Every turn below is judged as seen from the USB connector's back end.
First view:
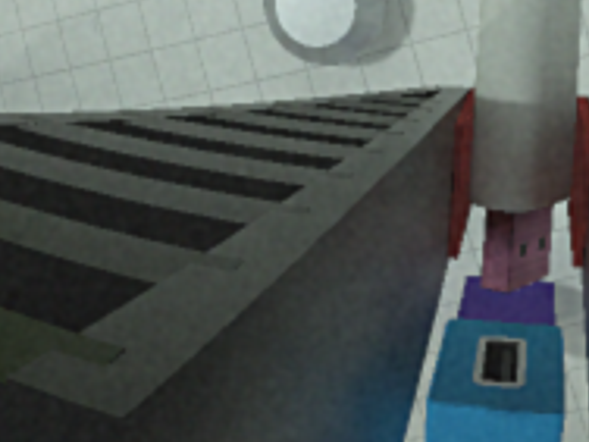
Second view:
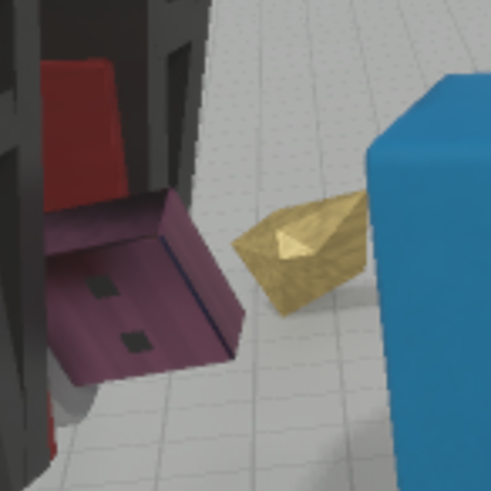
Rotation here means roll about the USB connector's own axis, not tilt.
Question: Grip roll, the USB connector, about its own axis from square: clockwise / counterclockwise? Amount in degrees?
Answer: Clockwise, 28 degrees
